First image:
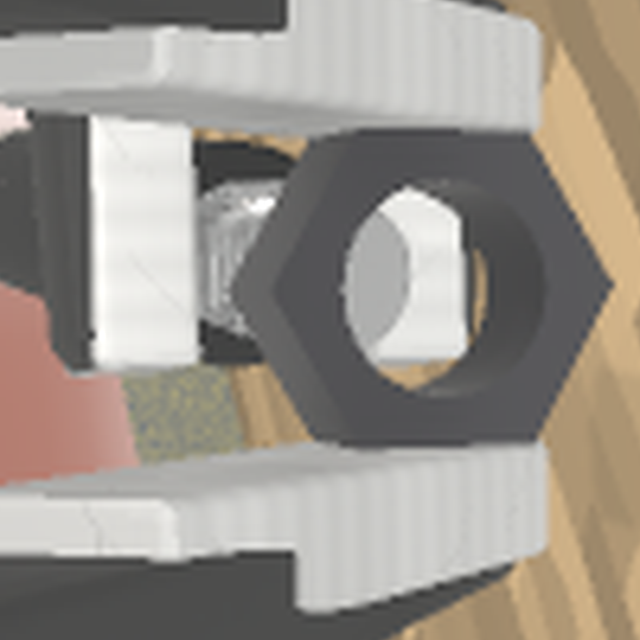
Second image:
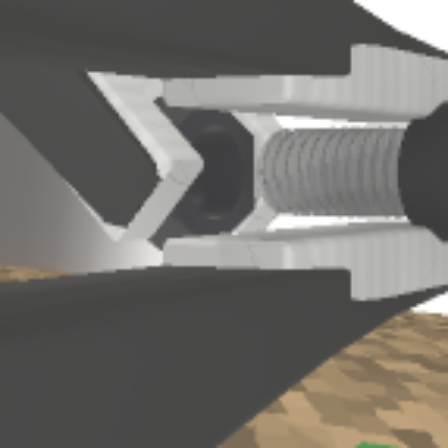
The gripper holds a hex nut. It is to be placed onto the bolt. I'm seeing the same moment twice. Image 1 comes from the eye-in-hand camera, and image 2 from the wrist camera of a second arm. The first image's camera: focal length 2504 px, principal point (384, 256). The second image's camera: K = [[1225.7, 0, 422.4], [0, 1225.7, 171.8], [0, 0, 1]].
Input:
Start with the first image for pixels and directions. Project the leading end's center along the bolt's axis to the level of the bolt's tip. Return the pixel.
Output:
(335, 276)

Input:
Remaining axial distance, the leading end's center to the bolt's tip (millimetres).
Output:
10.0 mm

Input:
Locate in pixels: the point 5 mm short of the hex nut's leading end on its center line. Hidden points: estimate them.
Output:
(422, 288)

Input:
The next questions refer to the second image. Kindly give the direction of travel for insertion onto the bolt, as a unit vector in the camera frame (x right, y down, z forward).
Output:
[0.85, 0.00, -0.53]

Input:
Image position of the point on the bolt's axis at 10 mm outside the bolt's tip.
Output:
(215, 172)

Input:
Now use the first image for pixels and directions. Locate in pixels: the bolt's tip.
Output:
(334, 276)

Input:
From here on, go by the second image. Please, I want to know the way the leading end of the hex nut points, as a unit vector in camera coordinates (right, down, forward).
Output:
[0.88, 0.00, -0.47]

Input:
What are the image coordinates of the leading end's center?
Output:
(215, 172)

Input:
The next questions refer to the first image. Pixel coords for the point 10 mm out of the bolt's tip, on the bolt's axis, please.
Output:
(390, 288)

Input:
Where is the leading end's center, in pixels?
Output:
(391, 288)

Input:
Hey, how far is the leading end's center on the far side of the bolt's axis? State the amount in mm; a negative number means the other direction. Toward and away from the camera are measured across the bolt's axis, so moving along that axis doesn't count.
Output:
0.1

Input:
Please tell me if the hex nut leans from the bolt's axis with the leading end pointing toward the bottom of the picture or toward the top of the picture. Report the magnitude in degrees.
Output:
down, 4 degrees

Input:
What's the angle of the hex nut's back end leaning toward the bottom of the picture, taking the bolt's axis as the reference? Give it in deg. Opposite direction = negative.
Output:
-4

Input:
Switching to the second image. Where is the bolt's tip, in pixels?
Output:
(282, 172)

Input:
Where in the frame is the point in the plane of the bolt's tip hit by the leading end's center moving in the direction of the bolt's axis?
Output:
(282, 172)

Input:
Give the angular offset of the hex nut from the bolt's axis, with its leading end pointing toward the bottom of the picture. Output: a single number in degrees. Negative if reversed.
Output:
0
